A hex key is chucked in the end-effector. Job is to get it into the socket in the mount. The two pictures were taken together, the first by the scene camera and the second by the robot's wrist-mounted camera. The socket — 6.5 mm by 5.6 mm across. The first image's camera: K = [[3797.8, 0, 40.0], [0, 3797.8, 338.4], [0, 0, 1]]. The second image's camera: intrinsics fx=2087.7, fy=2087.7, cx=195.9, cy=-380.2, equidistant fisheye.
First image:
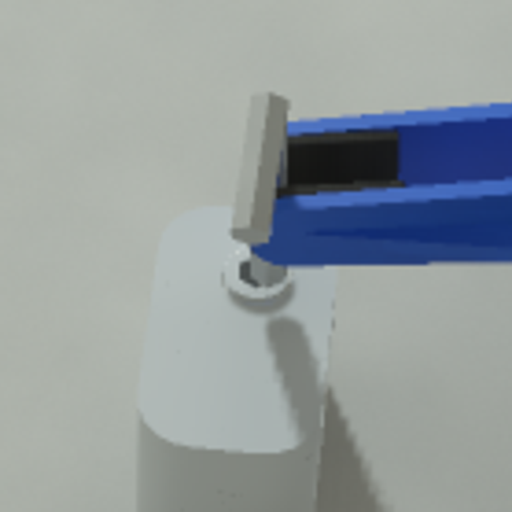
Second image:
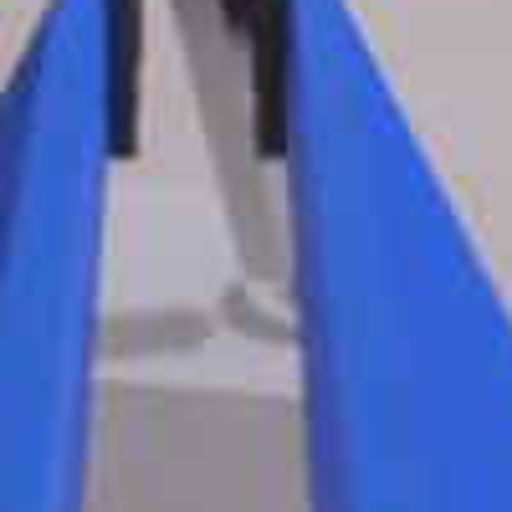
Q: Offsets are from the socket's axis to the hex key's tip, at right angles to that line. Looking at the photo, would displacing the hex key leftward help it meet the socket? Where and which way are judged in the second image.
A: No
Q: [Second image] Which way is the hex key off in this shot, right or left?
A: It's off to the left.
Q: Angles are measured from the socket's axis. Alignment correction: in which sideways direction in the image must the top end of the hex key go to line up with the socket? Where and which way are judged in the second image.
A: Right
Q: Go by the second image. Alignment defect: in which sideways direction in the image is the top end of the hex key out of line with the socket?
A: Left
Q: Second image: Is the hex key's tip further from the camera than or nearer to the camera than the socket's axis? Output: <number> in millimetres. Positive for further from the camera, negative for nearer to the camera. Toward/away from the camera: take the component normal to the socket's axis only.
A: -1.8
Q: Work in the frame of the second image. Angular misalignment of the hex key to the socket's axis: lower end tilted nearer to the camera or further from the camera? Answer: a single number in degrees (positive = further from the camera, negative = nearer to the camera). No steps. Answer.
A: -2.8
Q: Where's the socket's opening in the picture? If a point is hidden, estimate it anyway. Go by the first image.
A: [257, 272]
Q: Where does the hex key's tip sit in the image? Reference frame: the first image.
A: [269, 271]
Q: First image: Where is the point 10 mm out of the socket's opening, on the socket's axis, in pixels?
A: [259, 232]
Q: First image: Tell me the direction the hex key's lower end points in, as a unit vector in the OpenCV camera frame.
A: [0.06, 0.40, 0.92]
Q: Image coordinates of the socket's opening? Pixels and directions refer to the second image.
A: [308, 286]
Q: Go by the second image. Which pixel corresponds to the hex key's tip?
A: [278, 264]
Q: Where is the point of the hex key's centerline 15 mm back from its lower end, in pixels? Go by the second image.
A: [235, 100]
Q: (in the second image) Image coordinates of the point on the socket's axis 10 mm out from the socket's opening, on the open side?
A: [311, 182]
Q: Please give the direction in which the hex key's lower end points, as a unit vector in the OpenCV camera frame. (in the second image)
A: [0.23, 0.95, 0.22]
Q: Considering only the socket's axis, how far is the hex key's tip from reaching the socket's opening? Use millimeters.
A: 3.3 mm
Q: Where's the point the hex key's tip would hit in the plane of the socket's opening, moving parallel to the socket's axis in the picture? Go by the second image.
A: [278, 298]
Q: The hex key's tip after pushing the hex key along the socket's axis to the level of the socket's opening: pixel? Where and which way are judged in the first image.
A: [268, 284]
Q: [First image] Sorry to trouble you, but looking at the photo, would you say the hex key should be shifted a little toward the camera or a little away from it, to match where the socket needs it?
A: away
